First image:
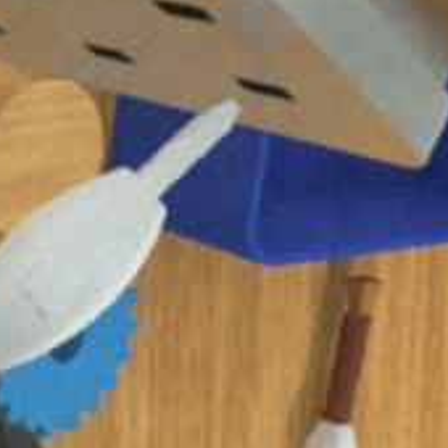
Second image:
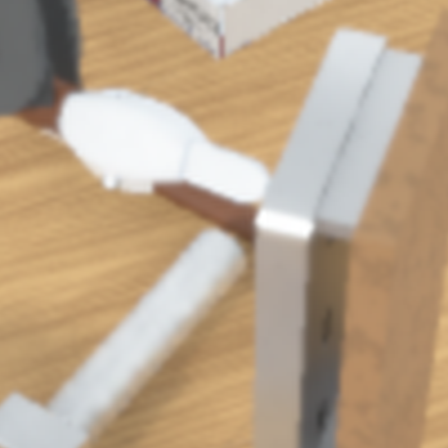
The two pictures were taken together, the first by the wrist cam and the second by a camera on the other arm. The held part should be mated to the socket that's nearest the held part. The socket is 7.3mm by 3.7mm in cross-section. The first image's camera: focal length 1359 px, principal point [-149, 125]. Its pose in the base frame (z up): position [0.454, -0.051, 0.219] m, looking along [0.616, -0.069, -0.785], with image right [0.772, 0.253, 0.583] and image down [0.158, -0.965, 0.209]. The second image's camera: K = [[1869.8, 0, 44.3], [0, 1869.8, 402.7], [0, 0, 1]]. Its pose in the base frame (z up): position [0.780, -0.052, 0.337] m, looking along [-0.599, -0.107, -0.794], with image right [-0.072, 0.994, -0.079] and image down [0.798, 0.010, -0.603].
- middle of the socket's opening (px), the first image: [264, 89]
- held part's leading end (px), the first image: [230, 105]
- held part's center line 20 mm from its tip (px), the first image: [102, 226]
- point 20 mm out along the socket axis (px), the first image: [185, 245]
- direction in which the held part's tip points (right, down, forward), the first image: [0.74, -0.65, 0.18]
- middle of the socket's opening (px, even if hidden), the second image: [285, 214]
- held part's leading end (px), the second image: [266, 188]
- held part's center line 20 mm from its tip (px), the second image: [165, 149]
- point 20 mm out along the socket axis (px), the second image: [161, 185]
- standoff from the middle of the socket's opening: 4.3 mm
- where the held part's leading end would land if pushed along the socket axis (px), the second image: [293, 194]
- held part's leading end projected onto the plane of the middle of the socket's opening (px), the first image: [247, 72]

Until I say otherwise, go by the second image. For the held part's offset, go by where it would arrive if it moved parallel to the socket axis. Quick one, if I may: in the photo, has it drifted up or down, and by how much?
Up, 3.3 mm

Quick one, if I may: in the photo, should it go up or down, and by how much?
Down, 3.3 mm

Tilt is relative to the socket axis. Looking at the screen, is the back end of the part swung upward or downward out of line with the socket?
upward

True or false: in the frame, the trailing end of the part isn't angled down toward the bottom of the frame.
True

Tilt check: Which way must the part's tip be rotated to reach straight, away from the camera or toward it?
The tip must be rotated 19° away from the camera.

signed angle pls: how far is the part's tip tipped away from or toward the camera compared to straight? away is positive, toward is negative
-19°

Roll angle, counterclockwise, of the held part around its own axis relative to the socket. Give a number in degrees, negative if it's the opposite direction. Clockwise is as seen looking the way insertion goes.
38

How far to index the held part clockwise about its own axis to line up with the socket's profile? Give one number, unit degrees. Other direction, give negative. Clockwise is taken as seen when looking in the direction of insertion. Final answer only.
38

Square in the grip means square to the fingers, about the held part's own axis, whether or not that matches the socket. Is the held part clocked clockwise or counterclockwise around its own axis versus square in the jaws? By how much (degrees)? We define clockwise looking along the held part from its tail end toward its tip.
counterclockwise, 2 degrees

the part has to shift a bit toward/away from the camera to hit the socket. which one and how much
toward, 2.7 mm

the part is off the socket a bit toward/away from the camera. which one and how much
away, 2.7 mm

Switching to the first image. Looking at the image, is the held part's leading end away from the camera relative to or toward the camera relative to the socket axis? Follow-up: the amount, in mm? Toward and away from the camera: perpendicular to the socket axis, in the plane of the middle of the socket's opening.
toward, 3.4 mm

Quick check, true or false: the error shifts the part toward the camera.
True
